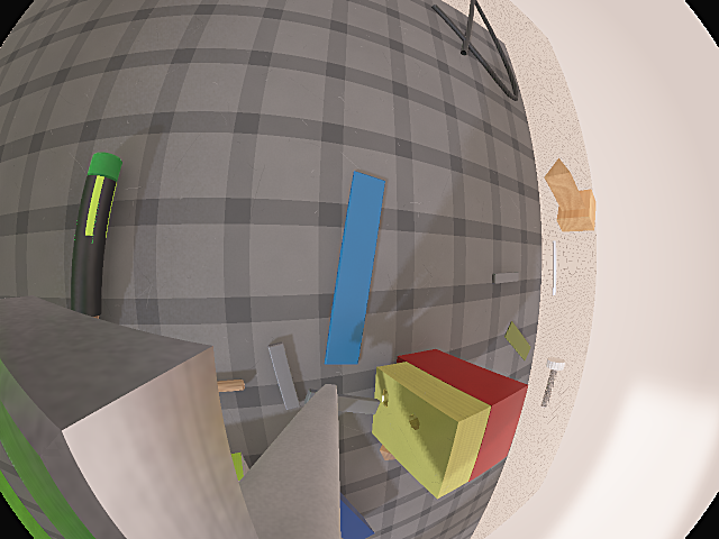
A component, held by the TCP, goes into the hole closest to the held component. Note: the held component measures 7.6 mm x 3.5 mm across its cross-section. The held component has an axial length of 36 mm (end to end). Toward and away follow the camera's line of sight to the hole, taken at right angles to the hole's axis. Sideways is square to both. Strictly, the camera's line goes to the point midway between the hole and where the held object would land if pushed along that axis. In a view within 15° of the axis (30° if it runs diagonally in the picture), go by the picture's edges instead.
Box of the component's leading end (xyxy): [373, 399, 380, 413]
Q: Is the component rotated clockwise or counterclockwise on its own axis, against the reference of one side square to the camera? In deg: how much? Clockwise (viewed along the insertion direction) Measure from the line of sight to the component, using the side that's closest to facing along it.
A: Can't tell exactly from this view: probably between 48 degrees clockwise and 12 degrees clockwise. A closer look or another angle would help.
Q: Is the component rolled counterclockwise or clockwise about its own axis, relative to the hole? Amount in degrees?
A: Can't tell exactly from this view: probably between 7 degrees clockwise and 28 degrees counterclockwise. A closer look or another angle would help.
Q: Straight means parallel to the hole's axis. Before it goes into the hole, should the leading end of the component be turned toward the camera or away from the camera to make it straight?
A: toward
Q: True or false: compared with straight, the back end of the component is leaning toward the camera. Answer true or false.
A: true
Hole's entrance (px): (385, 398)
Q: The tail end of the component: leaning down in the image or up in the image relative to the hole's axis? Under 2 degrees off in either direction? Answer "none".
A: Up
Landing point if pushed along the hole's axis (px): (387, 403)
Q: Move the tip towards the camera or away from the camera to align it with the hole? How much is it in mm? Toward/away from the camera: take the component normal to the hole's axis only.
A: 1.1 mm away
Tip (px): (376, 406)
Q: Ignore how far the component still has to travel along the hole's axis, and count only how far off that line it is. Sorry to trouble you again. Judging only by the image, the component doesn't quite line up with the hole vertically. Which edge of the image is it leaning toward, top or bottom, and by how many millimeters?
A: Bottom, 3.2 mm
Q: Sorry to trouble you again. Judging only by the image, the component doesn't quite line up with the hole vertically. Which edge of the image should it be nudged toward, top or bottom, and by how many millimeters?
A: Top, 3.2 mm
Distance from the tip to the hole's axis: 3.3 mm
